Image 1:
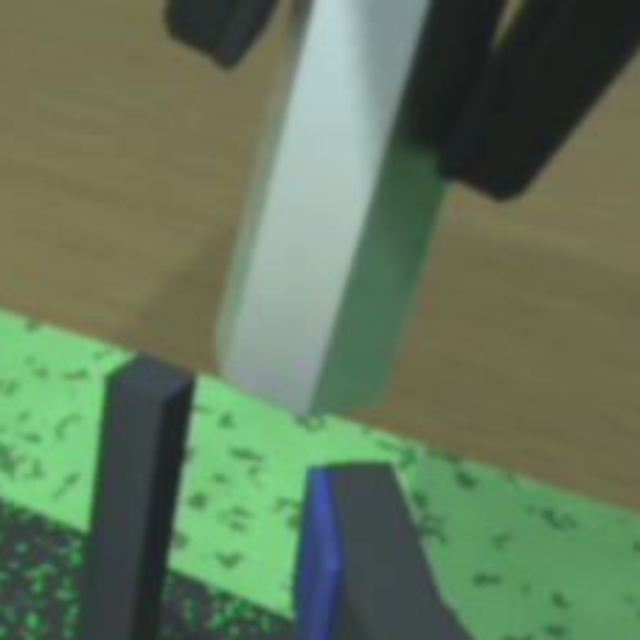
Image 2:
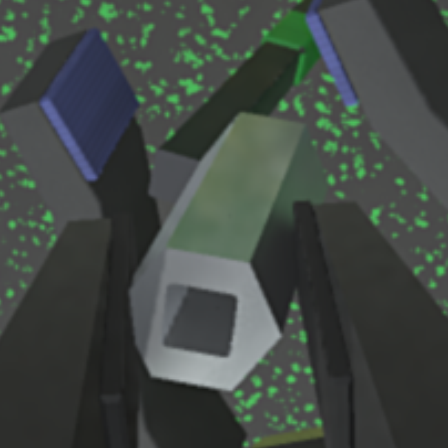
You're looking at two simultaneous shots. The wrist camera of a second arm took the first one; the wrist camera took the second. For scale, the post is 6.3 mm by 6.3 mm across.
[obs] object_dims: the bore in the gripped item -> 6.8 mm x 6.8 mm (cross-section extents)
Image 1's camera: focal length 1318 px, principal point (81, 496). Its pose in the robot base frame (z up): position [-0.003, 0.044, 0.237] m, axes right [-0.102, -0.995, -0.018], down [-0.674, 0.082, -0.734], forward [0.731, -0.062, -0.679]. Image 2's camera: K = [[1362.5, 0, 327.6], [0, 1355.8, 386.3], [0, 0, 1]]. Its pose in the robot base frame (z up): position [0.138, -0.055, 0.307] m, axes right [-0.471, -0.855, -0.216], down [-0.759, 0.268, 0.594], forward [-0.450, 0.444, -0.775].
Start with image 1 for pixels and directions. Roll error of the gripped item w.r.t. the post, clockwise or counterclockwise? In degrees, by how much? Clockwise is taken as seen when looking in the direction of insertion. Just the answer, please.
5° counterclockwise
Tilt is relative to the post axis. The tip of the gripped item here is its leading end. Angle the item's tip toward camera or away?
toward
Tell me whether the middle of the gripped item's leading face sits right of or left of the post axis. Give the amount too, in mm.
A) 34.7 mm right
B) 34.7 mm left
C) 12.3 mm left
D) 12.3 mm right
D
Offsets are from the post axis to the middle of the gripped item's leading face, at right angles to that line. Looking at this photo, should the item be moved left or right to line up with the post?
It should be moved left.
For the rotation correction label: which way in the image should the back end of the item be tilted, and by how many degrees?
Left, 4°
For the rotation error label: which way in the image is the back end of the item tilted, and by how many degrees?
Right, 4°
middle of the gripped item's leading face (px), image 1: (292, 371)
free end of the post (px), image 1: (151, 375)
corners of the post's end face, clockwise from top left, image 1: (103, 376), (141, 351), (199, 375), (163, 400)
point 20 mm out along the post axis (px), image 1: (181, 159)
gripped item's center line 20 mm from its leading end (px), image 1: (353, 156)
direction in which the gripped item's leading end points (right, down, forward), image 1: [-0.14, 0.79, 0.59]
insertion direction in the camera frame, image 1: [-0.09, 0.83, 0.56]
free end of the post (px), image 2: (176, 179)
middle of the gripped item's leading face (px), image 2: (265, 170)
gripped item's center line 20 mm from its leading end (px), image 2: (238, 232)
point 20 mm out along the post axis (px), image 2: (127, 234)
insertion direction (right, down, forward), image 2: [0.18, -0.44, 0.88]
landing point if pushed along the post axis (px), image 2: (270, 164)
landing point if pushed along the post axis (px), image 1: (287, 396)
